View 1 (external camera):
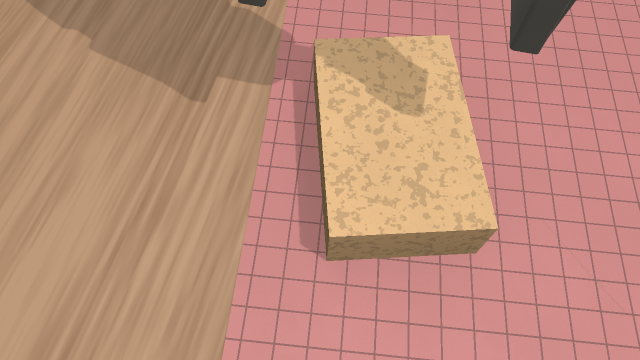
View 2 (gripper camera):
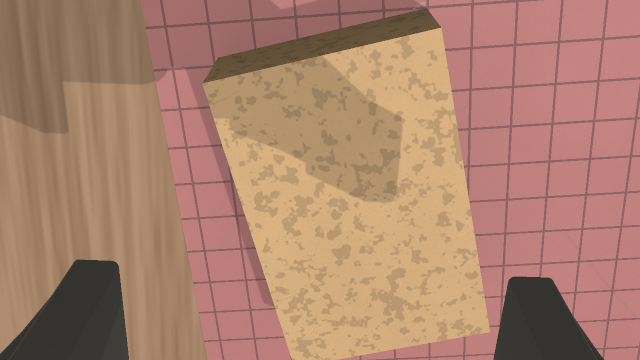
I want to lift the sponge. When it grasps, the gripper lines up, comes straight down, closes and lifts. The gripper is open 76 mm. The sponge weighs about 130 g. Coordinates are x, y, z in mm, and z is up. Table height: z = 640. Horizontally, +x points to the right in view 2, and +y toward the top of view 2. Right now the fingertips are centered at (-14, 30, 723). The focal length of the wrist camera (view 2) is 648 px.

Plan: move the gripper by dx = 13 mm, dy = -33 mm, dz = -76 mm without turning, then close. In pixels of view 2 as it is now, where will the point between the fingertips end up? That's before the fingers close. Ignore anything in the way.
(356, 259)

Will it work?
No

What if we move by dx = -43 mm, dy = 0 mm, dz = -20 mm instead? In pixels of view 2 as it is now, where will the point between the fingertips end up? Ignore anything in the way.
(127, 264)

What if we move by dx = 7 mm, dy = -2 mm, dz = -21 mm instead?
(344, 273)
